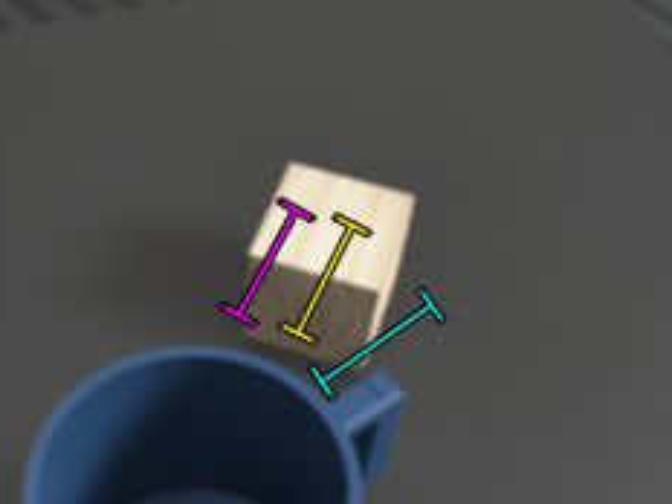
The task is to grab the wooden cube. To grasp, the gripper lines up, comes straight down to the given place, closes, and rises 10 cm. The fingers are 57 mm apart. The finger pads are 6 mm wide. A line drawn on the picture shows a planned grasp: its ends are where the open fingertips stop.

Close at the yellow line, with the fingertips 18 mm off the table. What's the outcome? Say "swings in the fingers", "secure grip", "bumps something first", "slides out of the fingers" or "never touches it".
secure grip
